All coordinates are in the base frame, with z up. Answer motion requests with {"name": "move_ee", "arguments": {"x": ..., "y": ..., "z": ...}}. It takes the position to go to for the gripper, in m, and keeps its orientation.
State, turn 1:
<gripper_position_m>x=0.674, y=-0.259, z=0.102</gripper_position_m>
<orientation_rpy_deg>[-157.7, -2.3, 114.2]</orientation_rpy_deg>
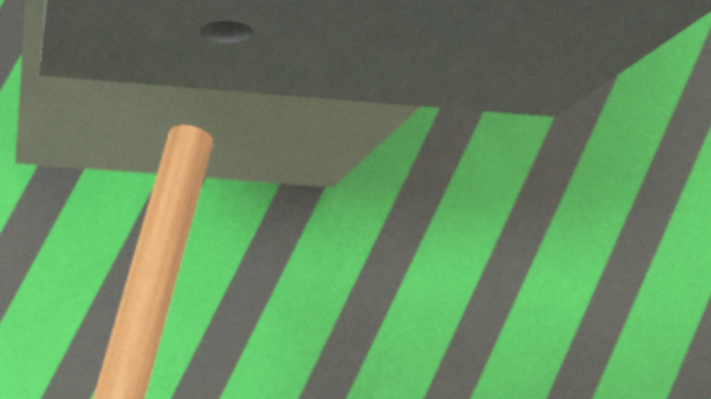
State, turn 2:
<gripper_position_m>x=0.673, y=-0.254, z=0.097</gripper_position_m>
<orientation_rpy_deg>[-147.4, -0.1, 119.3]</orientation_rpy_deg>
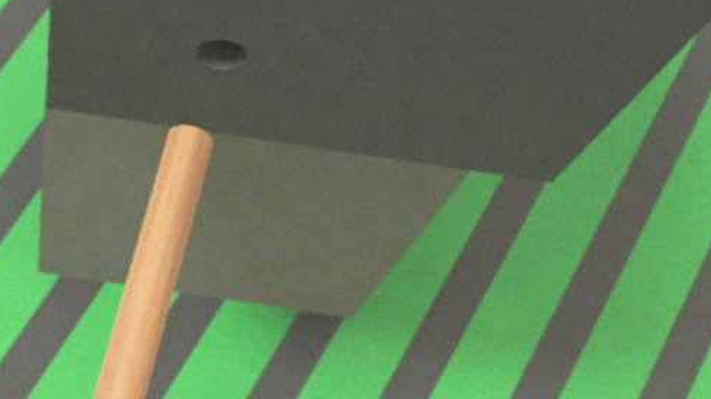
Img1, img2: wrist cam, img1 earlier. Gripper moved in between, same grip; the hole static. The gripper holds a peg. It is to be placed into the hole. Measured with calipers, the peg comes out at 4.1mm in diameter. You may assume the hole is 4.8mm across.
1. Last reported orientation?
[-147.4, -0.1, 119.3]
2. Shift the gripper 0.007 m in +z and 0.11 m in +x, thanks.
{"name": "move_ee", "arguments": {"x": 0.783, "y": -0.254, "z": 0.104}}
